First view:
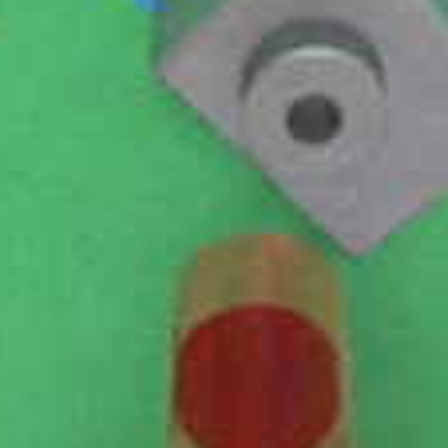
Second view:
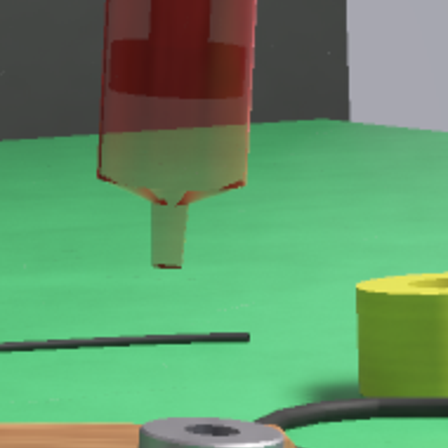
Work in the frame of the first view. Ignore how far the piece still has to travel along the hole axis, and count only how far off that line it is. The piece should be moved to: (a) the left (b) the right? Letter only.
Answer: b
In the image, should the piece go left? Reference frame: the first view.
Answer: No
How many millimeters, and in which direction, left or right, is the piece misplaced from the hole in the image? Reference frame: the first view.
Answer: 7.8 mm, left
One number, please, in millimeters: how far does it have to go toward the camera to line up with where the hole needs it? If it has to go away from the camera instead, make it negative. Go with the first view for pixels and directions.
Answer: +4.1 mm
